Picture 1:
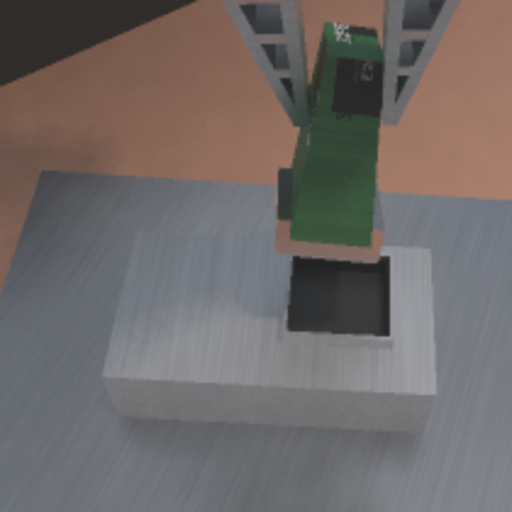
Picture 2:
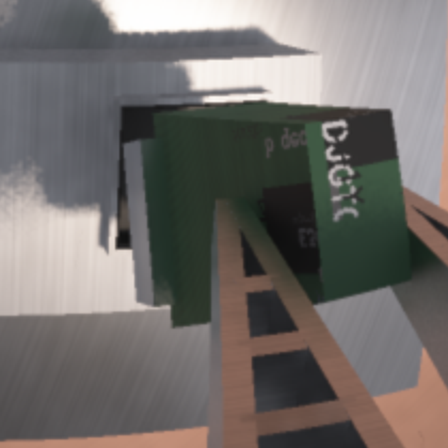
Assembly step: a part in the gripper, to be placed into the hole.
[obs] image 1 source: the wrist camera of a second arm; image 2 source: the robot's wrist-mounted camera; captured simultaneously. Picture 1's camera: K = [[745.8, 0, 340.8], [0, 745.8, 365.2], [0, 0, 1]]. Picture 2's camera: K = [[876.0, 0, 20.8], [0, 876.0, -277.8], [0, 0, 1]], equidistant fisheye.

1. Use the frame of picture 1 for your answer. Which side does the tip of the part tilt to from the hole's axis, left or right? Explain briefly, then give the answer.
Tip at [324, 232]
50 mm back along its center line: [349, 63]
If it were straight, that would be at [332, 92]
The difference has a component of 14.7 px right
At about 4.05 px/mm, that's 14.7 / 4.05 = 3.6 mm
Its back end leans asin(3.6 / 50) = 4° that way, so its tip points left
Final answer: left
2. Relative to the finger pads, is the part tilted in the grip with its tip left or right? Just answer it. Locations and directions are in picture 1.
left
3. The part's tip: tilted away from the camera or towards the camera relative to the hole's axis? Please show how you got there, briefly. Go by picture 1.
Tip at [324, 232]
50 mm back along its center line: [349, 63]
If it were straight, that would be at [332, 92]
The difference has a component of 38.7 px away from the camera
At about 2.64 px/mm, that's 38.7 / 2.64 = 14.7 mm
Its back end leans asin(14.7 / 50) = 17° that way, so its tip points towards the camera
Final answer: towards
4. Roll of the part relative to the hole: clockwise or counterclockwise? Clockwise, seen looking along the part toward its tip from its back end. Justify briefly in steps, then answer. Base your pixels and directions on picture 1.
Across its tip, its midline runs from [276, 227] to [371, 236]
Matched to the hole, that would run from [276, 226] to [371, 238]
So it's rolled about 3° counterclockwise
Final answer: counterclockwise
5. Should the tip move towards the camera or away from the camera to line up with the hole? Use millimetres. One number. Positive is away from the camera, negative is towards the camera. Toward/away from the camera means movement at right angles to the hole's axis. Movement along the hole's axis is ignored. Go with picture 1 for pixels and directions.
-0.1
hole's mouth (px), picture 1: [339, 292]
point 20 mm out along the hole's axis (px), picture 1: [343, 252]
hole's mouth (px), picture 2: [193, 175]
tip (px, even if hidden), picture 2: [204, 213]
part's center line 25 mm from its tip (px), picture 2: [262, 211]
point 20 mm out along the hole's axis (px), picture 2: [221, 200]
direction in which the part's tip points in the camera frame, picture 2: [-0.18, 0.51, 0.84]
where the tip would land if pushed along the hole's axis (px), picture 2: [165, 176]
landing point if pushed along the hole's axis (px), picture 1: [321, 290]
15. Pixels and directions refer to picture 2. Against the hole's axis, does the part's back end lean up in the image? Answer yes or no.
yes
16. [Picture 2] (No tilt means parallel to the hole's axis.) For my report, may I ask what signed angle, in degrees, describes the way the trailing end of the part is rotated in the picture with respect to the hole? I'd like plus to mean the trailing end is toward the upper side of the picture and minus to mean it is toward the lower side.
+17°
